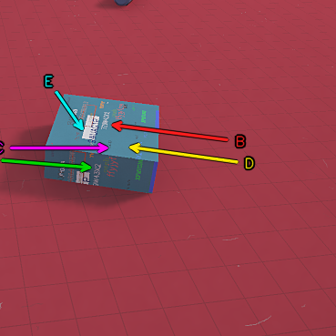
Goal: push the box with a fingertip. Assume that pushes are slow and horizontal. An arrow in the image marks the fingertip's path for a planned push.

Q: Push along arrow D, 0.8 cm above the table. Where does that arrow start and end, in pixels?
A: From [236, 161] to [131, 147]

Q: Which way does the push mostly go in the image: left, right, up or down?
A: left

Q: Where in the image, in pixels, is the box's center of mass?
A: [104, 139]

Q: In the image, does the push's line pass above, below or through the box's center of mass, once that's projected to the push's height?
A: Through it

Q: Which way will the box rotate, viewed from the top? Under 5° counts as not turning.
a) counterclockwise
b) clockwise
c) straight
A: c
